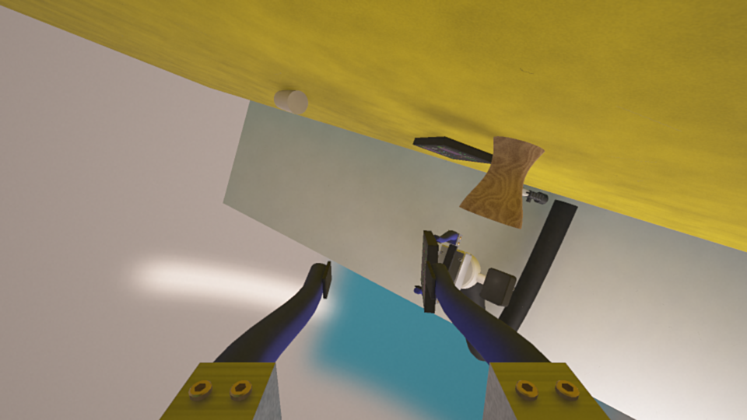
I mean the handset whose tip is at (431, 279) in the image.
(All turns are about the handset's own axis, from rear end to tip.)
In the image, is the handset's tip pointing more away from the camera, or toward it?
toward

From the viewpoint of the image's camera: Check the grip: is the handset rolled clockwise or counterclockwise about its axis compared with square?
counterclockwise
